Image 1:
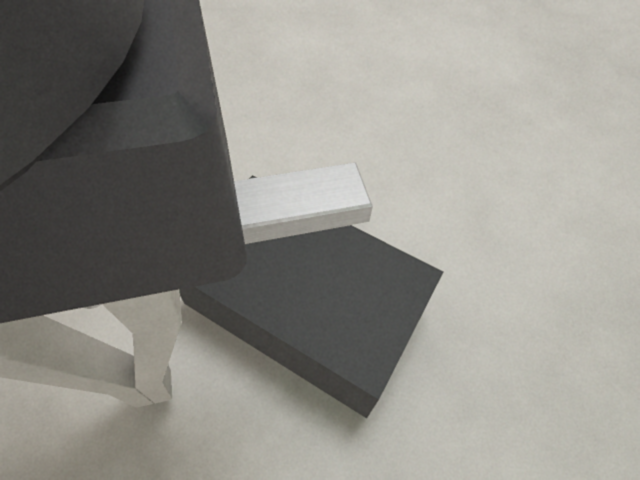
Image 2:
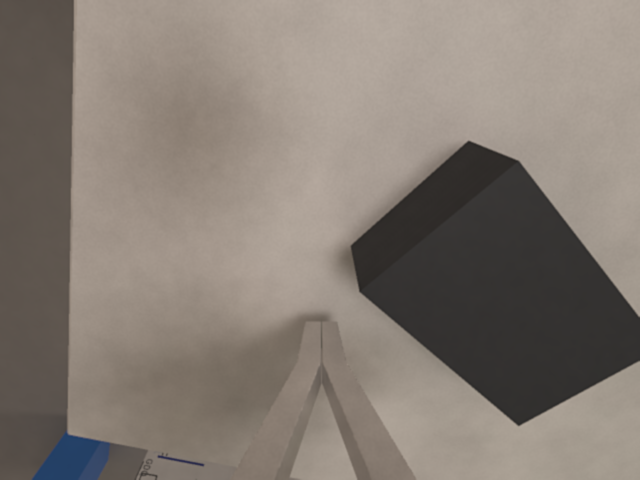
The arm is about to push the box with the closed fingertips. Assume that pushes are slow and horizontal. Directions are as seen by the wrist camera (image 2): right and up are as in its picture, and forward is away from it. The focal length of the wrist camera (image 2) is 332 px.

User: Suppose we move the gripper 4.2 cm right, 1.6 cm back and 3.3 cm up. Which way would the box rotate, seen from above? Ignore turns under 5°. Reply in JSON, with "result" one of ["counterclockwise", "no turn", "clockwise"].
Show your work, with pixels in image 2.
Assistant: The push goes from (321, 332) to (440, 250).
In image 2, it goes mostly right.
The center of mass is at (495, 293). Projected to the push's height, it's at (485, 281).
The push's line passes above the center of mass.
Pushing right, above the center of mass, turns it clockwise.
Answer: {"result": "clockwise"}
